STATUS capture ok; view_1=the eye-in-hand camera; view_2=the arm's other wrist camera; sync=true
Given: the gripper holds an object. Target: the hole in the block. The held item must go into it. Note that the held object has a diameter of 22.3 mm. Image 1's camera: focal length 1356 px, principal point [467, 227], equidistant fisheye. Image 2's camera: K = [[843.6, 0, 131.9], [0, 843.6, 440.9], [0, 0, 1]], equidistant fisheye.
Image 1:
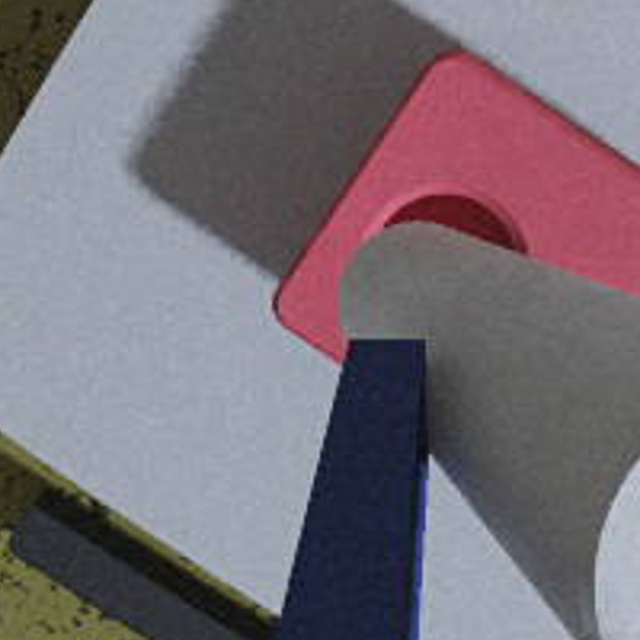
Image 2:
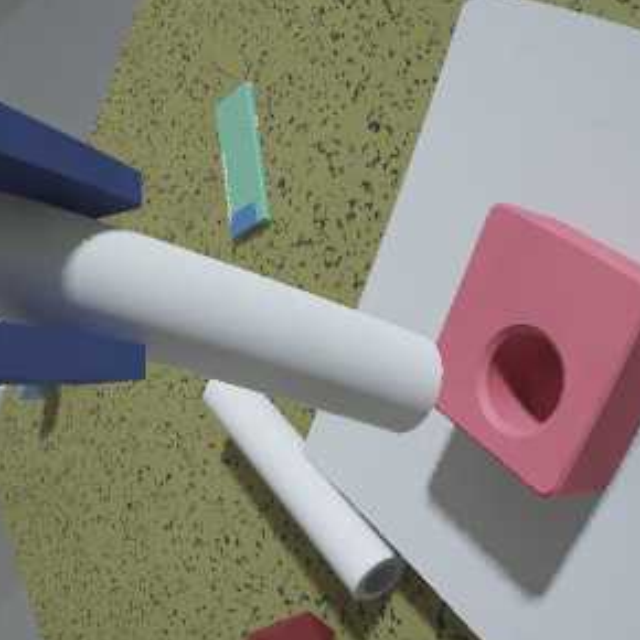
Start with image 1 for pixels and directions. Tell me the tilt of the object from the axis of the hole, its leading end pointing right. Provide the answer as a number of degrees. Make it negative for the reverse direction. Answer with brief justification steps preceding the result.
Leading end at [416, 302]
50 mm back along its center line: [498, 363]
If it were straight, that would be at [386, 410]
The difference has a component of 111.8 px right
At about 9.88 px/mm, that's 111.8 / 9.88 = 11.3 mm
Its back end leans asin(11.3 / 50) = 13° that way, so its leading end points left
So: -13

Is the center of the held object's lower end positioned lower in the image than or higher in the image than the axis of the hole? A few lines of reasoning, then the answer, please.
Leading end at [416, 302], hole at [444, 268]
Gap along the axis ≈ 39.1 mm
Pushed straight in, it lands at [430, 250]
Its miss has a component of 17.3 px toward the top of the picture
Scale that way ≈ 5.94 px/mm
Offset = 17.3 / 5.94 = 2.9 mm
So: higher

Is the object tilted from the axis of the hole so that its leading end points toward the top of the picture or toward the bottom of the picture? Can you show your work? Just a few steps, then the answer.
Leading end at [416, 302]
50 mm back along its center line: [498, 363]
If it were straight, that would be at [386, 410]
The difference has a component of 43.7 px toward the top of the picture
At about 9.48 px/mm, that's 43.7 / 9.48 = 4.6 mm
Its back end leans asin(4.6 / 50) = 5° that way, so its leading end points toward the bottom of the picture
So: down
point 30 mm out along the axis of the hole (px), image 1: [435, 308]
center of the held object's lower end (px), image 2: [407, 384]
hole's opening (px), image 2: [519, 380]
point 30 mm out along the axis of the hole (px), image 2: [443, 375]
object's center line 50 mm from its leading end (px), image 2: [213, 319]
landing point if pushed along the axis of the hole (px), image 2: [510, 390]
